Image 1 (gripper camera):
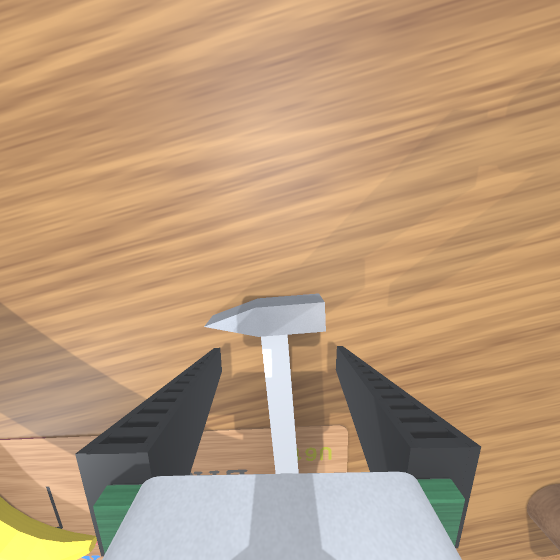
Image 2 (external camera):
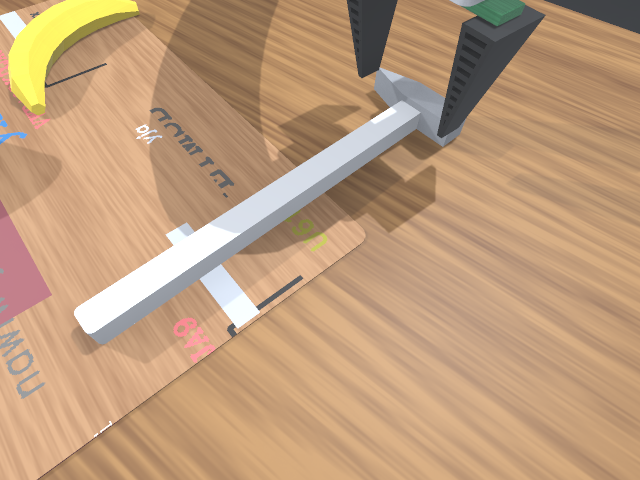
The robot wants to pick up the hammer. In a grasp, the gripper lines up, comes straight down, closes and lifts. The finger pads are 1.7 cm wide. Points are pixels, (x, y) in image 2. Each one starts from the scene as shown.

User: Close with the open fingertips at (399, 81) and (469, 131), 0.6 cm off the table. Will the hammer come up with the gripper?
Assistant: No.

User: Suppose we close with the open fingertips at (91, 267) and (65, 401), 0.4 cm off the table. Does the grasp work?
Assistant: No

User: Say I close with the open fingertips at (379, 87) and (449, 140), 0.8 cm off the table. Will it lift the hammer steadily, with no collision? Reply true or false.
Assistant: false

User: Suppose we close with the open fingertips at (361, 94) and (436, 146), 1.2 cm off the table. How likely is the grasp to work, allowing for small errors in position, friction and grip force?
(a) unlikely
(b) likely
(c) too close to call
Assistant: b

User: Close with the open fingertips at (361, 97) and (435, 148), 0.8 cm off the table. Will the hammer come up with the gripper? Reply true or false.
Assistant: true

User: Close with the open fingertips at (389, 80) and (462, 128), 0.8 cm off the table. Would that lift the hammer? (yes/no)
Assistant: no

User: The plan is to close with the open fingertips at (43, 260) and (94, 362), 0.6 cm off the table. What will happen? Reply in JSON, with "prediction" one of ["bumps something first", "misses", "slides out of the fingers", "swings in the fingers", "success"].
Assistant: {"prediction": "swings in the fingers"}
